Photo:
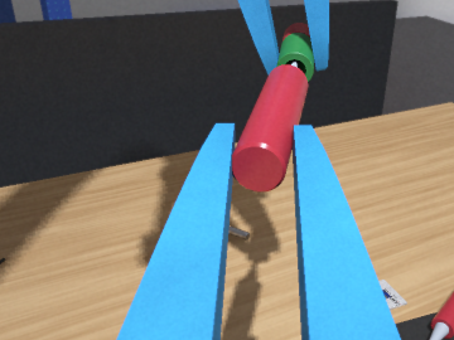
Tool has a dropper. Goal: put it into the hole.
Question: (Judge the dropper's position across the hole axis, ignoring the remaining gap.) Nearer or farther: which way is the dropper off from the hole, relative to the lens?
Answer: Nearer

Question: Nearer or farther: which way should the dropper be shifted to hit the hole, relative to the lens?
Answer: Farther

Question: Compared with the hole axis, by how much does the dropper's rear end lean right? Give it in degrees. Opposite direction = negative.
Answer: -3

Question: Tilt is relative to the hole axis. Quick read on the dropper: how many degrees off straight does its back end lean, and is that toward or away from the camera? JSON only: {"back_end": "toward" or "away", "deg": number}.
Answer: {"back_end": "toward", "deg": 3}

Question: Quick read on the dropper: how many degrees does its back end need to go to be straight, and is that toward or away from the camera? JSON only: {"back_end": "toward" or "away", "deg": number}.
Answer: {"back_end": "away", "deg": 3}
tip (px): (294, 64)
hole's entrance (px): (294, 70)
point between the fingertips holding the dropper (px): (263, 134)
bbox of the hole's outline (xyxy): [283, 59, 306, 81]
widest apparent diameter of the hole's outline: 23 px
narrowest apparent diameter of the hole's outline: 22 px
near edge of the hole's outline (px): (296, 59)
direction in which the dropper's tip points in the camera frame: [0.11, -0.55, 0.83]
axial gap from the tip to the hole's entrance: 1.1 mm
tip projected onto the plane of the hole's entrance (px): (294, 63)
